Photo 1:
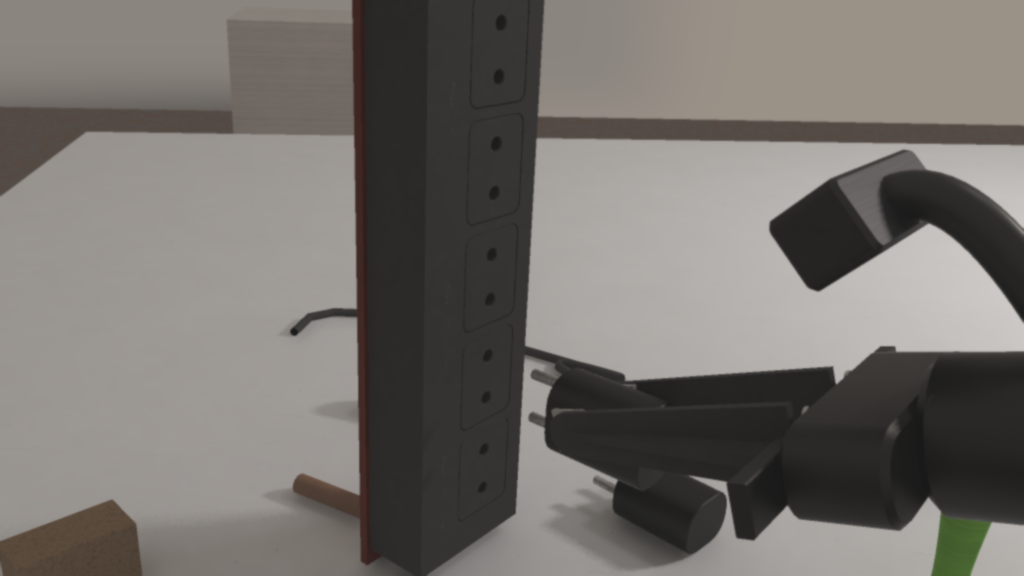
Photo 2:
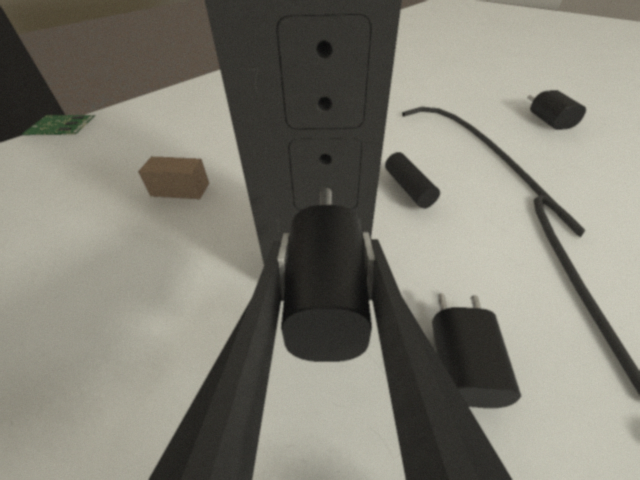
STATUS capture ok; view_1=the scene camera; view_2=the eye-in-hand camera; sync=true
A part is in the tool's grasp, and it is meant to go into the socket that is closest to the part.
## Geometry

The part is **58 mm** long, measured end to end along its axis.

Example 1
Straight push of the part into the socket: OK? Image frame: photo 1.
Yes. It's lined up and straight, so guide it straight in.
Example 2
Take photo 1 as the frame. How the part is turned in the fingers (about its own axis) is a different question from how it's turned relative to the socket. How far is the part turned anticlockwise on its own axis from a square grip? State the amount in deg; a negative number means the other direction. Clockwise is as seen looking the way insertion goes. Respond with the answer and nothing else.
0
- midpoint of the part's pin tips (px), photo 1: [531, 395]
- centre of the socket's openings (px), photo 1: [487, 377]
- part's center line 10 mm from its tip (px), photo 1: [552, 403]
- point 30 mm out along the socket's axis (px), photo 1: [545, 401]
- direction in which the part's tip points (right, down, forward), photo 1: [-0.77, -0.26, 0.58]
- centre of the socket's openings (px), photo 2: [325, 177]
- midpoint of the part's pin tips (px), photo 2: [325, 209]
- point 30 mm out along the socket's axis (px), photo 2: [326, 221]
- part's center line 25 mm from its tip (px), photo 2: [326, 255]
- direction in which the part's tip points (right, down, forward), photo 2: [0.01, -0.72, 0.70]
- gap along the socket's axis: 23.3 mm
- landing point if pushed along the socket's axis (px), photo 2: [325, 177]
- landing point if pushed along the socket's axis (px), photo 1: [487, 376]
